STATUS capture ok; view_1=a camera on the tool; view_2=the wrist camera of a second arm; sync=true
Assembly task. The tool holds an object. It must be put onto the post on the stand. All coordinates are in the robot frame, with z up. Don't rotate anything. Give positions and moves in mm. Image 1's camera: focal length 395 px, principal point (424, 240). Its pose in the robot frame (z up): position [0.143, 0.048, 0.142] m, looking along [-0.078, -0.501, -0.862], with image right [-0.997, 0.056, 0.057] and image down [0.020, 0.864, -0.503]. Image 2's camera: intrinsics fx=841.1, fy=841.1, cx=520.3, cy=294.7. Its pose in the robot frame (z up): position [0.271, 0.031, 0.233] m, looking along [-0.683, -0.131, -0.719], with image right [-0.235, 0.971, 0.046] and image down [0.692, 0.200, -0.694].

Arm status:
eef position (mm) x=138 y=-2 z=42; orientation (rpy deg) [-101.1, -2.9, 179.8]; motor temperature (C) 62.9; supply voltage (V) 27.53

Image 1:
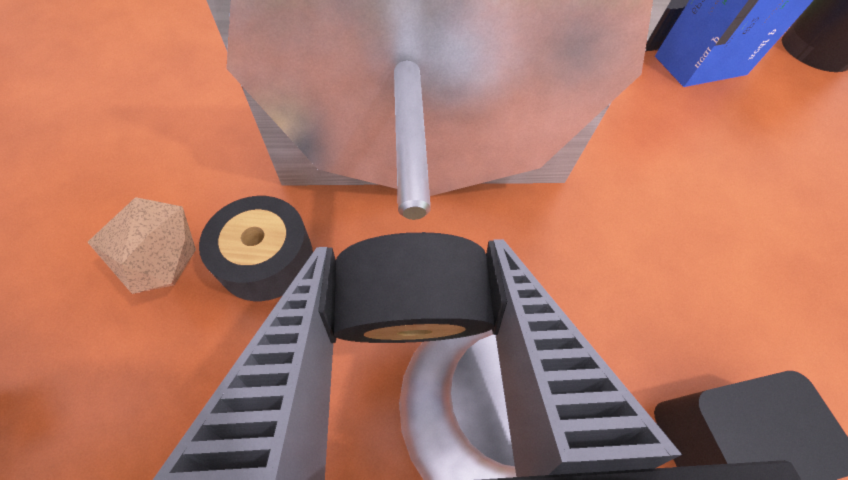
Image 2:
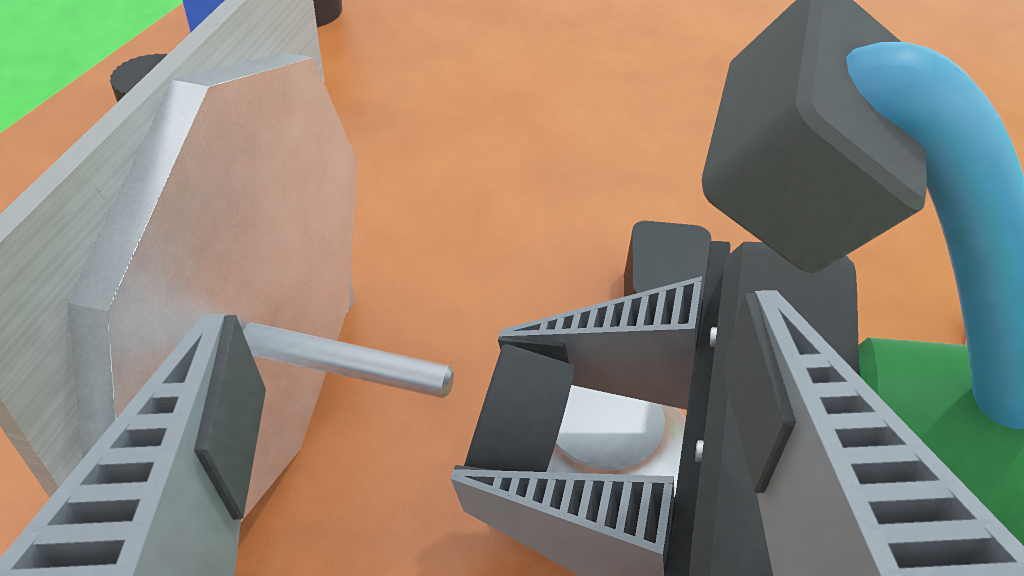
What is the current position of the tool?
x=138 y=-2 z=42
